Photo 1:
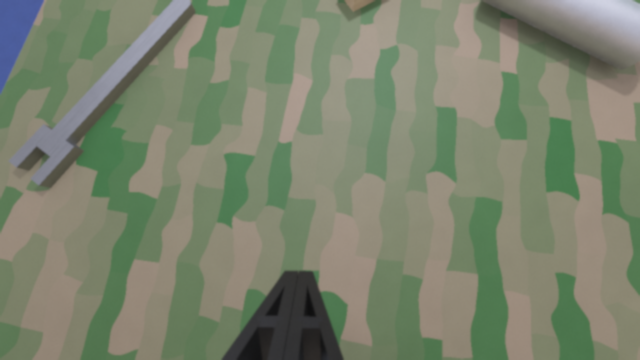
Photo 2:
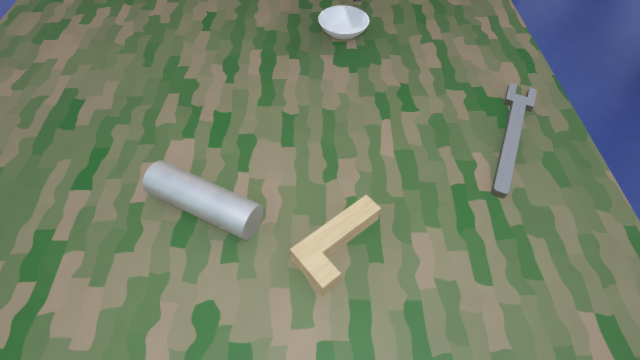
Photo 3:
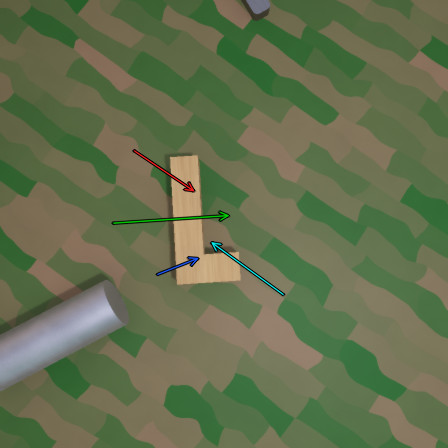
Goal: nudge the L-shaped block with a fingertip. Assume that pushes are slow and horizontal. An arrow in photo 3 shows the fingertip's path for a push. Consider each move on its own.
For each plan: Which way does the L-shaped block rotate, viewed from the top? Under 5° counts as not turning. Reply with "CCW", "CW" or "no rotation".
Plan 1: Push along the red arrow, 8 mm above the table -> CW
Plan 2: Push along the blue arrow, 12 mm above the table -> CCW
